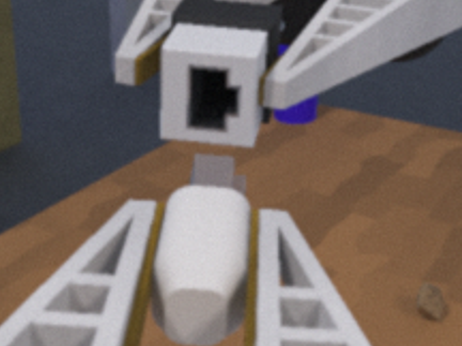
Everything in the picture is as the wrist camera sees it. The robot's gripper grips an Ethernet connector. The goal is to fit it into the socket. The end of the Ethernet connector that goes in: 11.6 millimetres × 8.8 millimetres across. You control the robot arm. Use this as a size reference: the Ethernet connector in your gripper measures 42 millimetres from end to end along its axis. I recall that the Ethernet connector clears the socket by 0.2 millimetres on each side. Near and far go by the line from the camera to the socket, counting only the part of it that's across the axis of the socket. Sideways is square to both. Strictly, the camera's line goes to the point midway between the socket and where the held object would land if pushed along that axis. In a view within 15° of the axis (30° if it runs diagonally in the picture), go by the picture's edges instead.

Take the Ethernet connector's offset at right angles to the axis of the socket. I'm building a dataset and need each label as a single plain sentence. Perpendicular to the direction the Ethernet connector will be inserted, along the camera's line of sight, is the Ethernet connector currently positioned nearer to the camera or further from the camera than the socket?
It is positioned further from the camera.
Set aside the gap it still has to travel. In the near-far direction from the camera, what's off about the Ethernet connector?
It's too far from the camera.
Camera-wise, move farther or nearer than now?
Nearer
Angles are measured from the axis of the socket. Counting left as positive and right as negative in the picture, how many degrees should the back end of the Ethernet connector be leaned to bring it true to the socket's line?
5°
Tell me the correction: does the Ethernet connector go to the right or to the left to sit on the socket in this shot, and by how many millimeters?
To the left, 6.8 millimeters
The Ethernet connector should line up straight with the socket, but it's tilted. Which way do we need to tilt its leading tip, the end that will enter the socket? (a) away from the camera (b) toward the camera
b
